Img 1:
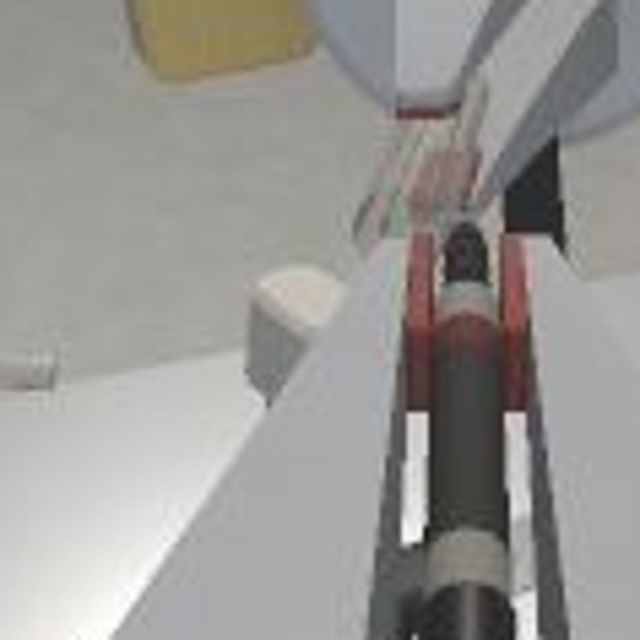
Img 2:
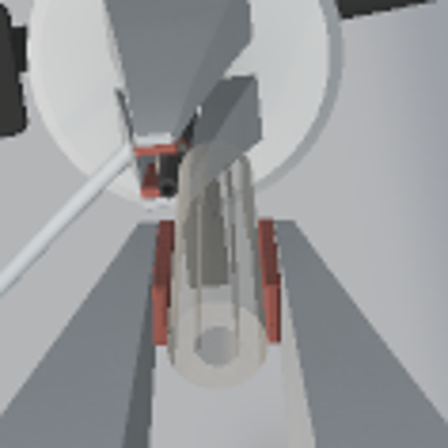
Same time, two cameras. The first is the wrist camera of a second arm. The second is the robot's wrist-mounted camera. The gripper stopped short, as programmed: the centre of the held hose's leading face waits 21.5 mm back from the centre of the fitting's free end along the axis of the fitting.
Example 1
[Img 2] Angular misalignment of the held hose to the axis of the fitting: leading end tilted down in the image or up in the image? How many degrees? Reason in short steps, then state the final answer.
Leading end at [215, 174]
30 mm back along its center line: [216, 267]
If it were straight, that would be at [212, 241]
The difference has a component of 25.9 px down in the image
At about 8.45 px/mm, that's 25.9 / 8.45 = 3.1 mm
Its rear end leans asin(3.1 / 30) = 6° that way, so its leading end points up in the image
Final answer: up, 6°

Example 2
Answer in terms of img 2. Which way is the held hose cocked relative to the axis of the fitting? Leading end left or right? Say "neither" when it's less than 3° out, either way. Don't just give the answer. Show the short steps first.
Leading end at [215, 174]
30 mm back along its center line: [216, 267]
If it were straight, that would be at [212, 241]
The difference has a component of 4.0 px right
At about 8.9 px/mm, that's 4.0 / 8.9 = 0.4 mm
Its rear end leans asin(0.4 / 30) = 1° that way, so its leading end points left
Final answer: neither

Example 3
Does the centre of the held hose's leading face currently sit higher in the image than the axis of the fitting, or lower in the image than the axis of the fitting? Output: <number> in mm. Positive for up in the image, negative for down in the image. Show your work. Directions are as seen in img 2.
Leading end at [215, 174], fitting at [168, 188]
Gap along the axis ≈ 21.5 mm
Pushed straight on, it lands at [217, 139]
Its miss has a component of 49.1 px up in the image
Scale that way ≈ 6.32 px/mm
Offset = 49.1 / 6.32 = 7.8 mm
Final answer: 7.8
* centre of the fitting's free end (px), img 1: [466, 238]
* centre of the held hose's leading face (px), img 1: [400, 233]
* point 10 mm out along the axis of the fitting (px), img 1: [466, 198]
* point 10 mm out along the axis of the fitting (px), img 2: [165, 206]
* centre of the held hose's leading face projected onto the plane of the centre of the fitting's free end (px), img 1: [392, 322]
